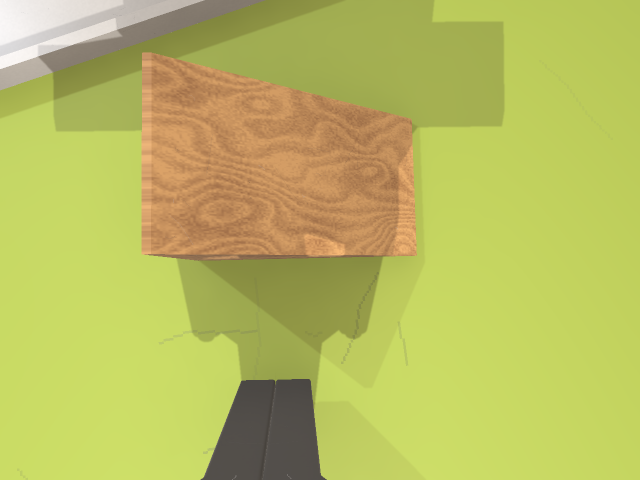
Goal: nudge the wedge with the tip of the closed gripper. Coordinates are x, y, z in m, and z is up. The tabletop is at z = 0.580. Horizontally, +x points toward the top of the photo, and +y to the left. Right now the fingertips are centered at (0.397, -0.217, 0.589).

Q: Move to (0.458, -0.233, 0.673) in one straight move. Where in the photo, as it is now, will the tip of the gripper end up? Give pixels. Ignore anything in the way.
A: (360, 100)

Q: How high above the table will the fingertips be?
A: 0.093 m

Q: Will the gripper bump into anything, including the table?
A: No.

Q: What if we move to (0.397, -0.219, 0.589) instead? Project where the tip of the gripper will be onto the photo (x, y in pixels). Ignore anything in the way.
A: (281, 416)
